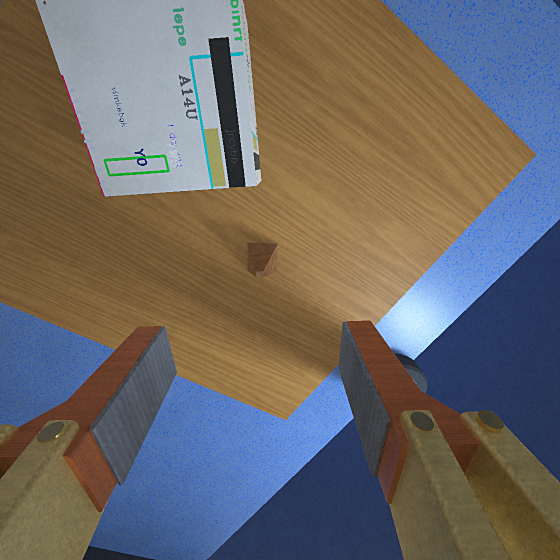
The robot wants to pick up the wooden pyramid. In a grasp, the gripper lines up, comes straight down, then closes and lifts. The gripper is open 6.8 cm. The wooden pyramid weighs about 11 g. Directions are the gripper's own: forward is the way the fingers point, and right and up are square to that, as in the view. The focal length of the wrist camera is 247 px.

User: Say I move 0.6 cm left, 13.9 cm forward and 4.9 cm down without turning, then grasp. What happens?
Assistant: The fingers miss it, and close on air.

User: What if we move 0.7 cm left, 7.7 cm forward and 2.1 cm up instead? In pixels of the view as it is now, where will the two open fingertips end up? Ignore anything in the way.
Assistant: (200, 244) and (304, 241)

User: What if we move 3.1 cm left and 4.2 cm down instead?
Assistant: (124, 421) and (267, 417)

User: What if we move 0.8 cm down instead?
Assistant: (175, 365) and (338, 361)

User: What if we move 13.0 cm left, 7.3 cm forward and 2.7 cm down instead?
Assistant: (36, 316) and (131, 313)

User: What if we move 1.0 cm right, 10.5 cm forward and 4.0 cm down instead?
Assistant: (239, 303) and (319, 301)

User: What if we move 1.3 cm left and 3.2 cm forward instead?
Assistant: (170, 309) and (300, 305)

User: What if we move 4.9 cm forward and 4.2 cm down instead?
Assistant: (213, 349) and (317, 346)

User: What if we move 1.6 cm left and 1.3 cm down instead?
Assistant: (140, 374) and (301, 370)
